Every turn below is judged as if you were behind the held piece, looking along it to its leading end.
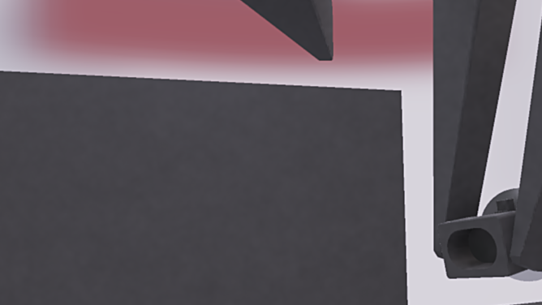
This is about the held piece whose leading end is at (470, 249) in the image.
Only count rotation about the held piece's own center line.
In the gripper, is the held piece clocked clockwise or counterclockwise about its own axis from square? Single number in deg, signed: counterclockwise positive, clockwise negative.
-7
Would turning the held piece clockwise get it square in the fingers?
No
